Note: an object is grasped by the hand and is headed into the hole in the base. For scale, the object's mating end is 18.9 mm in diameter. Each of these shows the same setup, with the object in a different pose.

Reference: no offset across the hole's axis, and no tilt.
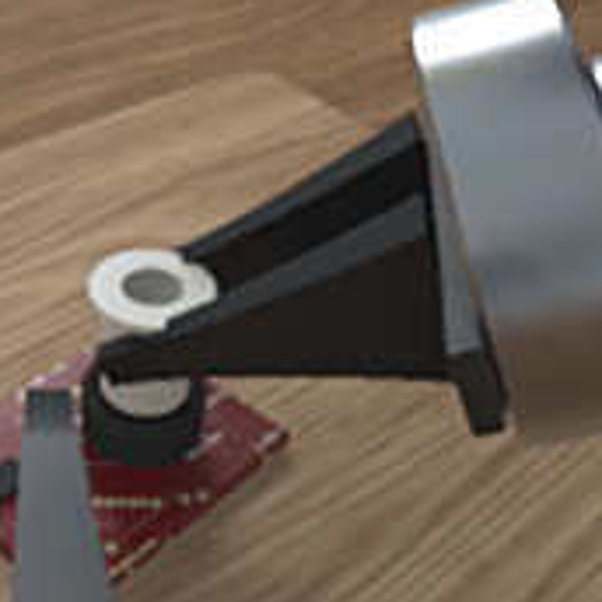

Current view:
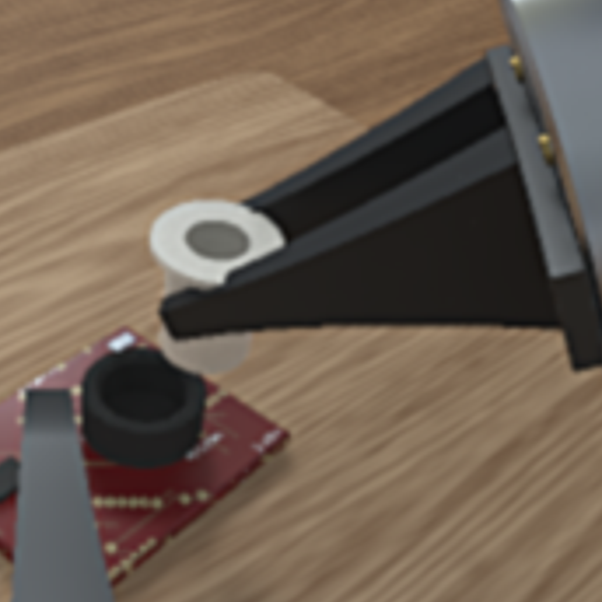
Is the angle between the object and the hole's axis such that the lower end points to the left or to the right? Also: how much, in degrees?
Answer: 0 degrees

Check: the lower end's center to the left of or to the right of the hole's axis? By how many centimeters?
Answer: Right, 1.18 cm

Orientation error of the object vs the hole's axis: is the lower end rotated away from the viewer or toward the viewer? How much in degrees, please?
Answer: Away, 3 degrees
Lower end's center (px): (204, 341)
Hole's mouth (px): (144, 387)
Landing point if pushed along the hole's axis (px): (198, 395)
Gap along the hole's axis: 1.54 cm

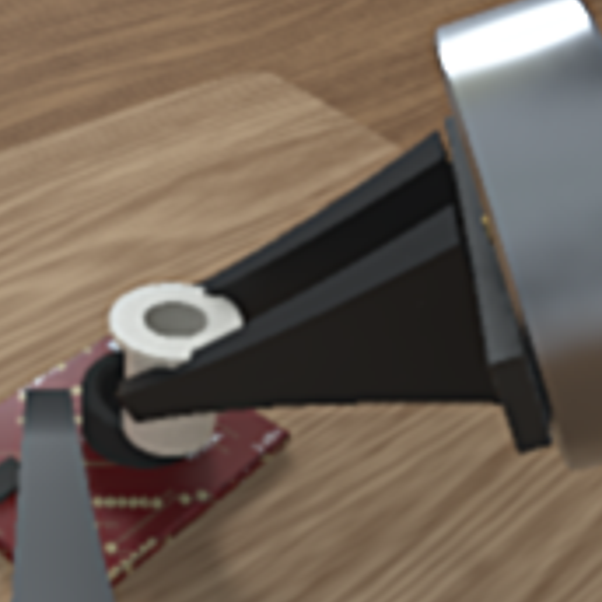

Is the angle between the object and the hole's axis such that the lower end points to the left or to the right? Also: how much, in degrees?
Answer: Right, 2 degrees

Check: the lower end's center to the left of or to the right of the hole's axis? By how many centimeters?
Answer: Right, 0.60 cm

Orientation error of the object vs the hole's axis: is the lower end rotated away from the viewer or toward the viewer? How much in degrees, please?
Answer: Toward, 4 degrees
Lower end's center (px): (169, 425)
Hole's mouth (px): (144, 387)
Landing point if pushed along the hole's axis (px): (168, 428)
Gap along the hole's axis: 0.09 cm

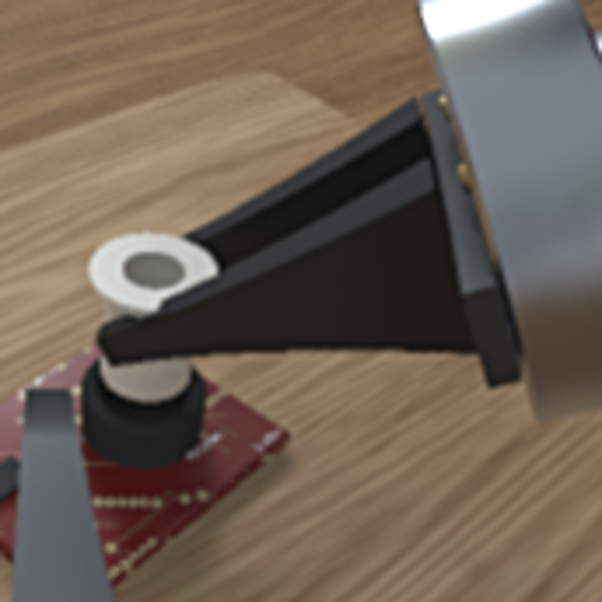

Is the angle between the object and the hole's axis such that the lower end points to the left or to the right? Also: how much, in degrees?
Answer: 0 degrees

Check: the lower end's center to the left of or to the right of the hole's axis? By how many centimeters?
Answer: 0.00 cm

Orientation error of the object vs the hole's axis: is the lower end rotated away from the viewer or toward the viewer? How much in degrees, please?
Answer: 0 degrees
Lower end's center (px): (145, 370)
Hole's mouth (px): (144, 387)
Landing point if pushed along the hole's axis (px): (144, 387)
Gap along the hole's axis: 0.50 cm
